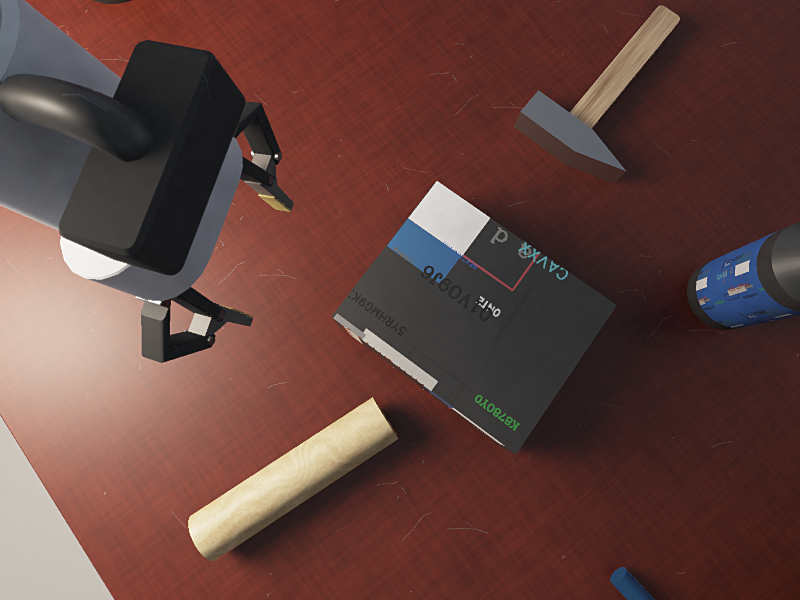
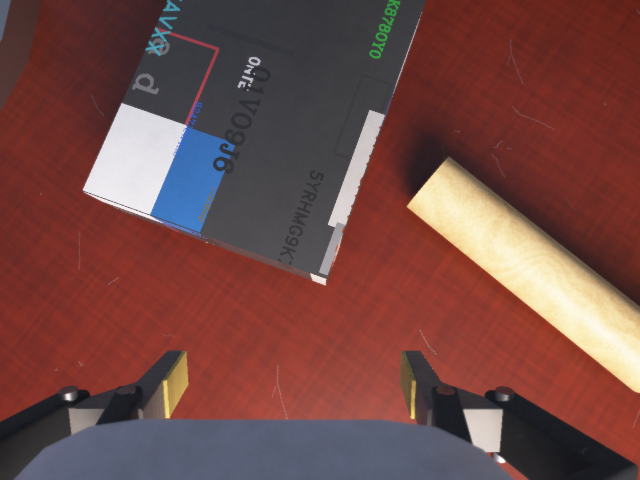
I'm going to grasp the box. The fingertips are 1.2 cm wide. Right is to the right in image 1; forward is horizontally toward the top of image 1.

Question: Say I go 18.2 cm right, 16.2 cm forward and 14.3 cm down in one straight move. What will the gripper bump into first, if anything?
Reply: The box
